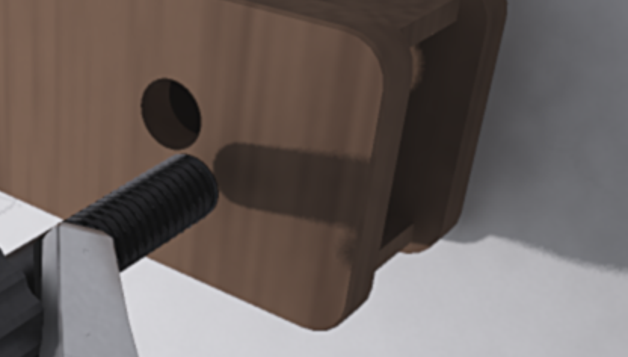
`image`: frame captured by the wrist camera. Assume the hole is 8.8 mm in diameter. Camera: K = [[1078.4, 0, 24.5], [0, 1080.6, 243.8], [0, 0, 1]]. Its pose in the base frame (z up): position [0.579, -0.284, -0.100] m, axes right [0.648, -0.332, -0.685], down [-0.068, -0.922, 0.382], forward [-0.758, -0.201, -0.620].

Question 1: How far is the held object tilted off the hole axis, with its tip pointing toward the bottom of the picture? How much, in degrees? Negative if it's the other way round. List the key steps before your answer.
Tip at (191, 184)
30 mm back along its center line: (5, 301)
If it were straight, that would be at (7, 293)
The difference has a component of 6.0 px toward the bottom of the picture
At about 10.39 px/mm, that's 6.0 / 10.39 = 0.6 mm
Its tail end leans asin(0.6 / 30) = 1° that way, so its tip points toward the top of the picture
Answer: -1
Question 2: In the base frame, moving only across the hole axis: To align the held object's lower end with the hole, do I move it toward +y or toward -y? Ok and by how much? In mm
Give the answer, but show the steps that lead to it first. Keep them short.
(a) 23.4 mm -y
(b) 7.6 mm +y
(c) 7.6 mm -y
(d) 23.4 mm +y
Move toward the bottom of the picture ≈ -8.2 mm, along [0.25, -0.97, 0.00]
Move further from the camera ≈ 1.6 mm, along [-0.97, -0.25, 0.00]
y: -8.2 × -0.97 + 1.6 × -0.25 = 7.6 mm
Answer: b
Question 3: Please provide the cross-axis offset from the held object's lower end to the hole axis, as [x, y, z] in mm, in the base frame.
[-3.6, 7.6, 0.0]
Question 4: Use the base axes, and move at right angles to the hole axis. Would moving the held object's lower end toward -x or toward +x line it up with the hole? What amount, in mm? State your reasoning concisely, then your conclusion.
Move toward the bottom of the picture ≈ -8.2 mm, along [0.25, -0.97, 0.00]
Move further from the camera ≈ 1.6 mm, along [-0.97, -0.25, 0.00]
x: -8.2 × 0.25 + 1.6 × -0.97 = -3.6 mm
Answer: -x, 3.6 mm
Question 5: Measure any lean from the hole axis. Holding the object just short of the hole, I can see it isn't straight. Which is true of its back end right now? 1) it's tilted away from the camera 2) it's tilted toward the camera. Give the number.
1
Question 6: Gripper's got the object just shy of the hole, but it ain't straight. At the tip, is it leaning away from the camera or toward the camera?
Toward
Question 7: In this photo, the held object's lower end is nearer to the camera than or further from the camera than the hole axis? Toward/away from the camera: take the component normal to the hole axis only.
Nearer
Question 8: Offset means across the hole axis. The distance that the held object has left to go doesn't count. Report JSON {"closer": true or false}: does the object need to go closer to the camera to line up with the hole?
{"closer": false}
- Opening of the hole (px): (170, 114)
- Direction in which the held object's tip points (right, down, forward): [0.69, -0.41, 0.60]
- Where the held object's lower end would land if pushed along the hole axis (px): (213, 171)
